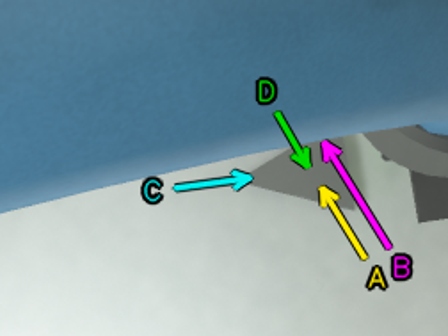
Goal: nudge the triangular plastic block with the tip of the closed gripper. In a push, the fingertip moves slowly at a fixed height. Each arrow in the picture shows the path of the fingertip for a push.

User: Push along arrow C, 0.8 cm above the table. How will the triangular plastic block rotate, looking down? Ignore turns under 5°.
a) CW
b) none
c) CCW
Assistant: b
